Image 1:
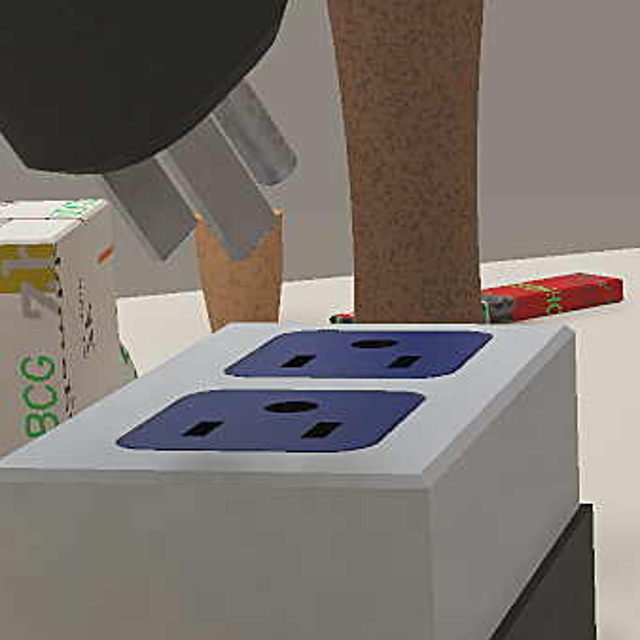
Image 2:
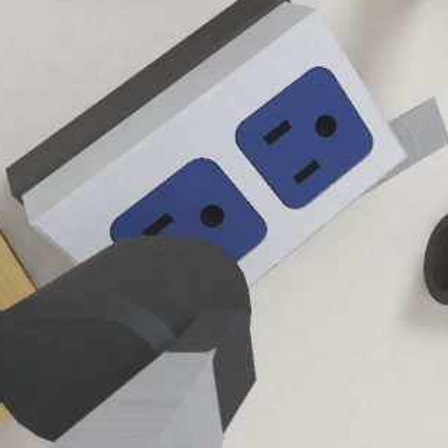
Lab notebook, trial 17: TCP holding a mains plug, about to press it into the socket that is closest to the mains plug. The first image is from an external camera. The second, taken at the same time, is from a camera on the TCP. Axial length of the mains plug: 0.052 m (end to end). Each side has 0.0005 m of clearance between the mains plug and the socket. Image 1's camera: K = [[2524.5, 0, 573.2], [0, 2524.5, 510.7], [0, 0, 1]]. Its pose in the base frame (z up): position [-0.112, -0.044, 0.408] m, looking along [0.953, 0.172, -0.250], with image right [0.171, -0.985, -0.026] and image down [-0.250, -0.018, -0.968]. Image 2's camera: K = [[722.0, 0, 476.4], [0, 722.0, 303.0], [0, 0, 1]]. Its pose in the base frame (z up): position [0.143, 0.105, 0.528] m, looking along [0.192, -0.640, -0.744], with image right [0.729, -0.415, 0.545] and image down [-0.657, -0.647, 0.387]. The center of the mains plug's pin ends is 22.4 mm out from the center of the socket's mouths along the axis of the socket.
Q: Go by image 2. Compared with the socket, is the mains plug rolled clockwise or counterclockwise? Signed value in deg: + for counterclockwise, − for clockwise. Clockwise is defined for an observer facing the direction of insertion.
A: -31.4

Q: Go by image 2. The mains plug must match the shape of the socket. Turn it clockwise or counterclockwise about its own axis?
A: Counterclockwise

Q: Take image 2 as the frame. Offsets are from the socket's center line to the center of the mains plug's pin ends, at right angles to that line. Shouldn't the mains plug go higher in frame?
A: Yes

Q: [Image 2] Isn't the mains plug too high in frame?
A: No

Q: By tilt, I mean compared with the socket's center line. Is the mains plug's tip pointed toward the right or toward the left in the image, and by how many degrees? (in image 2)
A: Toward the right, 32.8°

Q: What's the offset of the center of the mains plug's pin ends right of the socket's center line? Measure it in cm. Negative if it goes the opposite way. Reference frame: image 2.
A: -0.3

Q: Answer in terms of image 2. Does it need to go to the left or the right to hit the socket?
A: right
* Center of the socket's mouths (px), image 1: x=275, y=418
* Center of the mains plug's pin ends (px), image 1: x=246, y=210
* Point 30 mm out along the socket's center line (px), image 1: x=259, y=132
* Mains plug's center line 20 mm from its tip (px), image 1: x=140, y=52
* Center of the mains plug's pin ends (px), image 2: x=204, y=270
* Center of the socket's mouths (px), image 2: x=193, y=231
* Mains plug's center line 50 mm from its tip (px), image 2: x=90, y=375
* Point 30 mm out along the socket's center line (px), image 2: x=228, y=275
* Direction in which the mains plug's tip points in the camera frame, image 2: [0.00, -0.37, 0.93]
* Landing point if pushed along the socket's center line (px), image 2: x=179, y=238
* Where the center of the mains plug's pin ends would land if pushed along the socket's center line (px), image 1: x=259, y=425

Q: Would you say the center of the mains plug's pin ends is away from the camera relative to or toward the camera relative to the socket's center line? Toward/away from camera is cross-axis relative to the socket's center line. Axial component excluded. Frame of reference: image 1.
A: Toward

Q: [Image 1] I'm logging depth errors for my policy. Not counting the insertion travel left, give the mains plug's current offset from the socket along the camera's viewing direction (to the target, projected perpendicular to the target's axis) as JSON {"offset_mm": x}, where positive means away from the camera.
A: {"offset_mm": -3}
